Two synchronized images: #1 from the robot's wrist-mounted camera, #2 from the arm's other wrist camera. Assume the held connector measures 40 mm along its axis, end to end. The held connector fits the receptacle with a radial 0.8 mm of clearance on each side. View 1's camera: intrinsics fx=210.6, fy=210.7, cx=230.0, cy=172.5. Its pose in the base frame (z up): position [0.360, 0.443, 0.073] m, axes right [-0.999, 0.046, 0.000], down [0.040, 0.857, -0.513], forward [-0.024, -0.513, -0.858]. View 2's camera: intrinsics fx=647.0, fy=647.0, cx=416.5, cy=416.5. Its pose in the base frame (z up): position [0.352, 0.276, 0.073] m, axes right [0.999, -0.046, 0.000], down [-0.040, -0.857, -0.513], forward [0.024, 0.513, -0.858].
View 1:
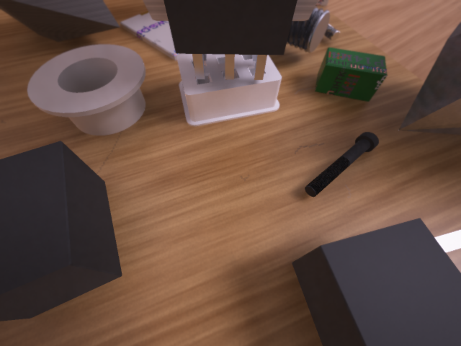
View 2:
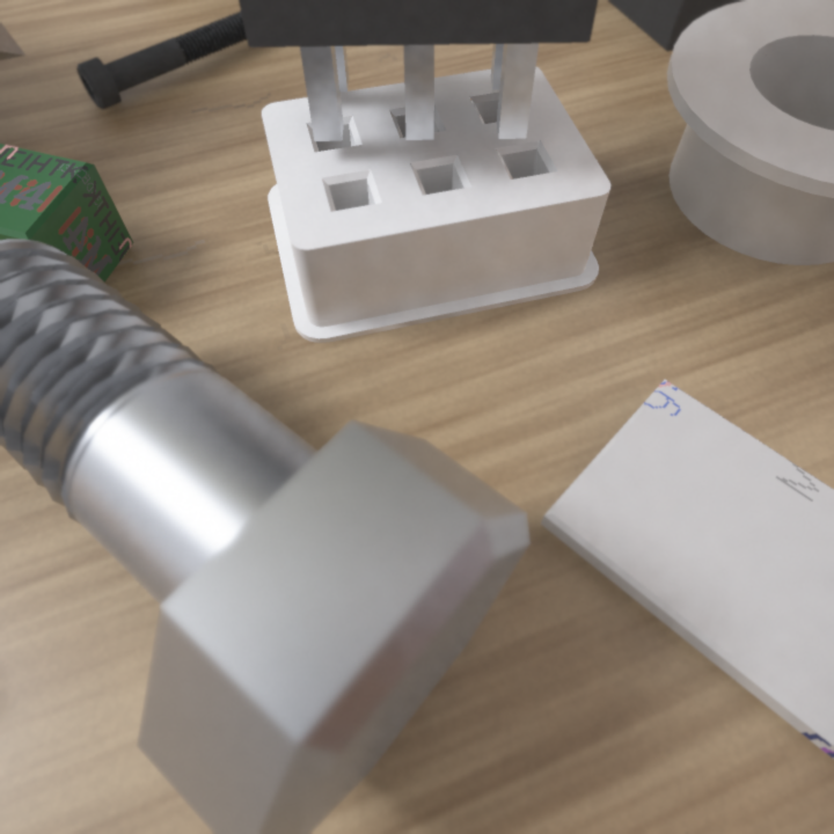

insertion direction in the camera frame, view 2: [0.00, 0.51, 0.86]
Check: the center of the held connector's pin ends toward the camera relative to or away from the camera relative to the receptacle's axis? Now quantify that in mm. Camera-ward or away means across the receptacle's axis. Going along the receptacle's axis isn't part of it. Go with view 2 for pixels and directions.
away, 5 mm
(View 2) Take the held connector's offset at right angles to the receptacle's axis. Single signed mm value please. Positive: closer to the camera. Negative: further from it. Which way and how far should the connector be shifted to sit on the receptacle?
5
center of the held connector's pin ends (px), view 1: (229, 67)
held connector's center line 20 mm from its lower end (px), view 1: (230, 15)
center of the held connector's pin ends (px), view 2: (419, 107)
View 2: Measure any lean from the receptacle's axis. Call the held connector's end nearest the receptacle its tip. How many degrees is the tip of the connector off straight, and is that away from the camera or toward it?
4°, toward the camera
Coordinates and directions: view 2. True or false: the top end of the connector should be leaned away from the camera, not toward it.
False
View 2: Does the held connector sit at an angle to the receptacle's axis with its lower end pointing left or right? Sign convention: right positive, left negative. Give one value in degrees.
1
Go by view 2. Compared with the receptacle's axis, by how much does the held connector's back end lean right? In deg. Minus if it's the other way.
-1
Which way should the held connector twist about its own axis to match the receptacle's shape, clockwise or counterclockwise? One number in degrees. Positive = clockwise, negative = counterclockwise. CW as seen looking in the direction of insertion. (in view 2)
-15
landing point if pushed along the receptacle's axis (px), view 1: (229, 72)
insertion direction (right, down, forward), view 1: [0.00, 0.51, 0.86]
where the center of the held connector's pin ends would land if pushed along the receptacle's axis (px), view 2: (419, 124)
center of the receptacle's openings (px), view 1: (227, 66)
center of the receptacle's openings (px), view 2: (428, 146)
